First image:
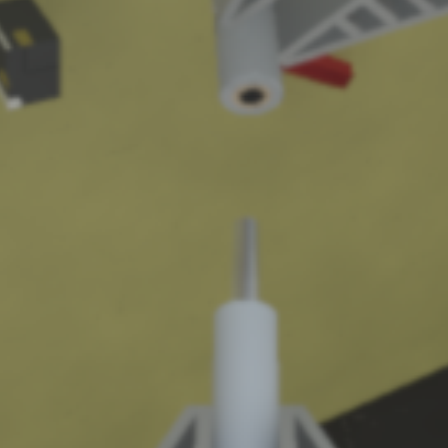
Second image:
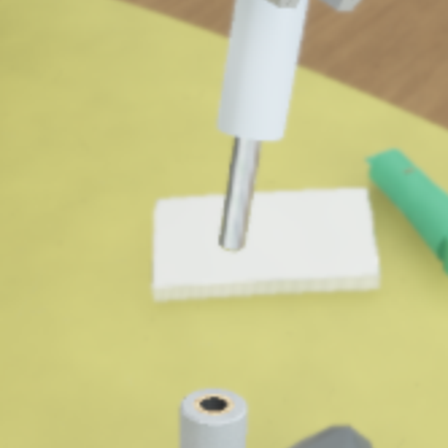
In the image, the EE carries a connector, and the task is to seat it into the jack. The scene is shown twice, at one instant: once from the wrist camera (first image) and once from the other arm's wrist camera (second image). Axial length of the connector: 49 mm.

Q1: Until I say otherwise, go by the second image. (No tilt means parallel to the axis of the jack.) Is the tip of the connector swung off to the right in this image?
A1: No.
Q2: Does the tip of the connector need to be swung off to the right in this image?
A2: Yes.
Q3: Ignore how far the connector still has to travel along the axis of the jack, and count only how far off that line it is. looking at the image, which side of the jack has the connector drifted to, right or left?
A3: right
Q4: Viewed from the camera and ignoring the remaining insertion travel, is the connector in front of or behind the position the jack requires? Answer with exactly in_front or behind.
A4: behind
